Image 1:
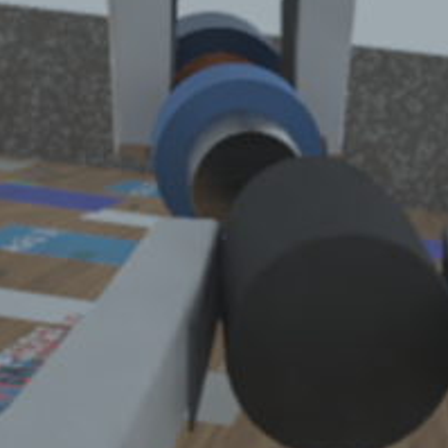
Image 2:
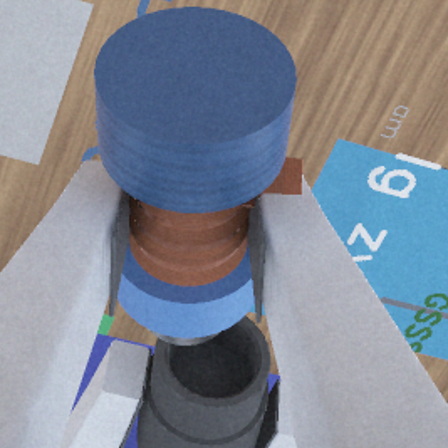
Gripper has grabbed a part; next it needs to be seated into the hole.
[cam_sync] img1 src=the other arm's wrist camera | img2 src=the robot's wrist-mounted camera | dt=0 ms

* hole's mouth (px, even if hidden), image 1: (310, 237)
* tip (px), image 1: (249, 185)
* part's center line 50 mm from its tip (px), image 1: (214, 100)
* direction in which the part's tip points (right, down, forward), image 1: [0.18, 0.17, -0.97]
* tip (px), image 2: (185, 304)
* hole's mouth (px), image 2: (213, 353)
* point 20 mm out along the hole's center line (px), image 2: (225, 297)
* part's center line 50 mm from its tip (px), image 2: (193, 124)
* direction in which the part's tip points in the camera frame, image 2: [-0.04, 0.77, 0.64]
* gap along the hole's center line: 18.3 mm
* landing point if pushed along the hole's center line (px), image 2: (176, 355)
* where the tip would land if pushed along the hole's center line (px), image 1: (257, 226)

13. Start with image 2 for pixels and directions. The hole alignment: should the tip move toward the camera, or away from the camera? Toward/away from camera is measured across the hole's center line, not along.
away

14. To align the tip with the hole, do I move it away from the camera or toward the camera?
away

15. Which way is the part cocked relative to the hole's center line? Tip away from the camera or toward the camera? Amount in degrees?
away, 1 degree

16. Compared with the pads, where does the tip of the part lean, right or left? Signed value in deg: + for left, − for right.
0

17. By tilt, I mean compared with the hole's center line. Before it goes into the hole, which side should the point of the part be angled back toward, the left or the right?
It should be angled back toward the left.

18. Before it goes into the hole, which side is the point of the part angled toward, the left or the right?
It's angled toward the right.
